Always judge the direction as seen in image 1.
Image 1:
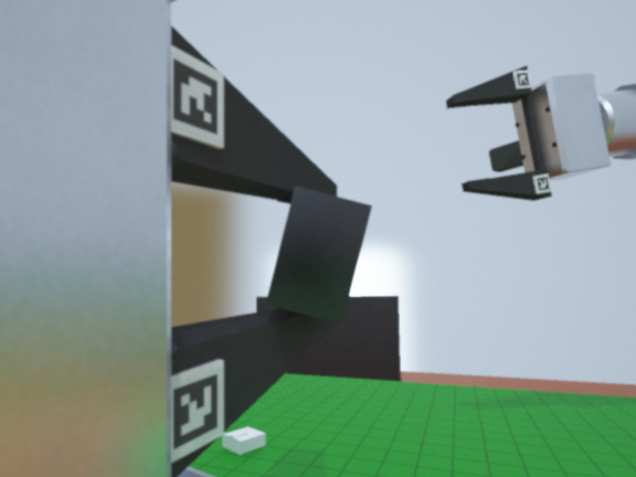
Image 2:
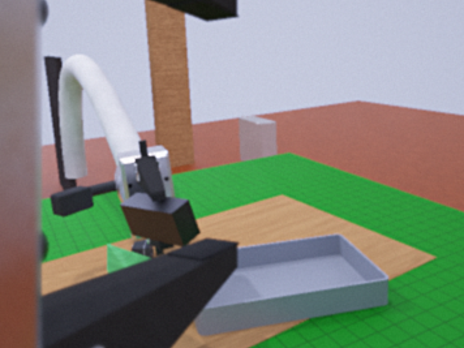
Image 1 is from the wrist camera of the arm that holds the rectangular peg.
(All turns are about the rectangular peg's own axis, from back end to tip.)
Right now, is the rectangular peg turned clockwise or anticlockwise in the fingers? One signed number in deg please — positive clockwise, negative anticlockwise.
14
